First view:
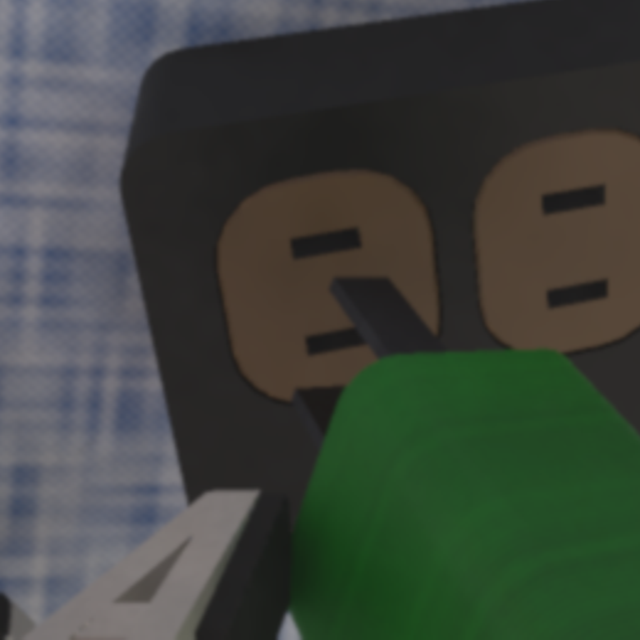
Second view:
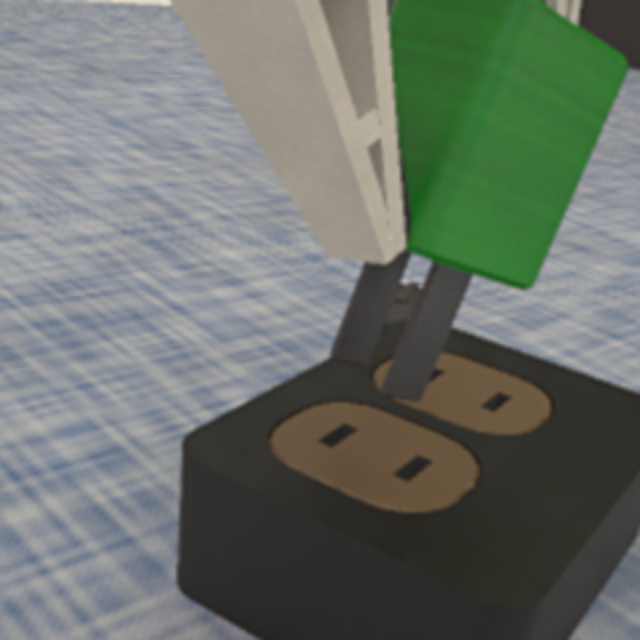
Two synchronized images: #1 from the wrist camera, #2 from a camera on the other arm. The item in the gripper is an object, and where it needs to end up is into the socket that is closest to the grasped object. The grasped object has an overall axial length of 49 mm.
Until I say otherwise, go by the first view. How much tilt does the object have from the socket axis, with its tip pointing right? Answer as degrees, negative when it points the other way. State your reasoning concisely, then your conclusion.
Tip at x=338, y=336
30 mm back along its center line: x=492, y=562
If it were straight, that would be at x=374, y=581
The difference has a component of 122.2 px right
At about 13.29 px/mm, that's 122.2 / 13.29 = 9.2 mm
Its tail end leans asin(9.2 / 30) = 18° that way, so its tip points left
So: -18
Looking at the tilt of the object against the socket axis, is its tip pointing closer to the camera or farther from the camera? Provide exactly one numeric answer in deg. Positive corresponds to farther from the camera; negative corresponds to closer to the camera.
-5
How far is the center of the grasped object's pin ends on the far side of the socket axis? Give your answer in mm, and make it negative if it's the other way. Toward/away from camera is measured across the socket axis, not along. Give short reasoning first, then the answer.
The first view: tip at x=338, y=336, socket at x=333, y=292
The second view: tip at x=372, y=379, socket at x=374, y=451
Let g be the gap along the axis, d the offset away from the first view's camera, and s the offset to the right in the first view
s ≈ -0.1 mm
In the first view it looks 4.3 mm out along the axis: 0.56 g + 0.83 d = 4.3
In the second view it looks 9.7 mm out along the axis: 0.86 g - 0.22 d + 0.45 s = 9.7
Solving: g = 10.8 mm, d = -2.1 mm
So: -2.1
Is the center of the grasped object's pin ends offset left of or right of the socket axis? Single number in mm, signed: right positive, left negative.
-0.1
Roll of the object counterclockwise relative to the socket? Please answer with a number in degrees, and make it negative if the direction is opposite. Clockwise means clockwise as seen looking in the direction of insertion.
-25
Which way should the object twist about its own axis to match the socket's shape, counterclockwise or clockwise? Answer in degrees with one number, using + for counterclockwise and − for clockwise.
25
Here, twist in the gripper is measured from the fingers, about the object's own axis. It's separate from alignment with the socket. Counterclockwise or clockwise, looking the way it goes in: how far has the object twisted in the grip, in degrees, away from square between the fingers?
clockwise, 28 degrees
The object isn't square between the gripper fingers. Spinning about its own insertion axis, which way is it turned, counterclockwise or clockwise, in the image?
clockwise
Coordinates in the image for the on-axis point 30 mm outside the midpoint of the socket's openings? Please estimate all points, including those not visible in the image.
x=362, y=494
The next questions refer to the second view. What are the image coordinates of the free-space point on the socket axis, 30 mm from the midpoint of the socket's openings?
x=407, y=249
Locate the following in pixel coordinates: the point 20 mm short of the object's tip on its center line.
x=427, y=242
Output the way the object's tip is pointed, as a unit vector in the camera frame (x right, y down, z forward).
[-0.36, 0.90, 0.26]
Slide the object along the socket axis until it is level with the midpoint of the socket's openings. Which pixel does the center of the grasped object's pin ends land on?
x=362, y=446
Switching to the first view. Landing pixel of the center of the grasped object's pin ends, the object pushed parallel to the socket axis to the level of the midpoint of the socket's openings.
x=329, y=277
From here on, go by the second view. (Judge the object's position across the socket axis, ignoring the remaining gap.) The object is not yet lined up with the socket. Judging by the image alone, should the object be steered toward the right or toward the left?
Toward the right
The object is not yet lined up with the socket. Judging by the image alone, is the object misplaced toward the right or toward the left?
Toward the left
